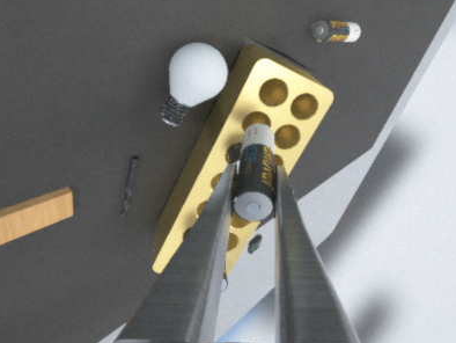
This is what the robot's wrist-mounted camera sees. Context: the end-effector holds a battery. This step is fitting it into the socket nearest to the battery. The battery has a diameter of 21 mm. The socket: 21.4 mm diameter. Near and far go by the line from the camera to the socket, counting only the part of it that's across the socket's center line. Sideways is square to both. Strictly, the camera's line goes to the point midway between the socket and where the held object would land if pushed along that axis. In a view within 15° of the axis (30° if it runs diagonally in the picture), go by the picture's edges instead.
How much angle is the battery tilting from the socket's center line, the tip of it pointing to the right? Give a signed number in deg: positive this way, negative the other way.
+15

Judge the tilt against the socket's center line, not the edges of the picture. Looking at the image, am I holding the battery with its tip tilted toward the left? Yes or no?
No

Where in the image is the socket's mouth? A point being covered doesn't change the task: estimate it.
[256, 125]

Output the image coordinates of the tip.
[259, 136]

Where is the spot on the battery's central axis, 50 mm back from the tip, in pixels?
[255, 182]

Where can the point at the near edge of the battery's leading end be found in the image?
[253, 124]

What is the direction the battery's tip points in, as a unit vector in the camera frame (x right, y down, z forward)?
[0.00, -0.48, 0.88]

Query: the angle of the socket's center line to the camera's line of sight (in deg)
27°

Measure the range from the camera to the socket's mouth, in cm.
24.5 cm

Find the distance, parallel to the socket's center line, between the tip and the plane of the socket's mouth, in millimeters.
19 mm

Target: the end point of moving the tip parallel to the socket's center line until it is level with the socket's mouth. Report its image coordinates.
[253, 125]

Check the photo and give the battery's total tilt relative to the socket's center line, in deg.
15°
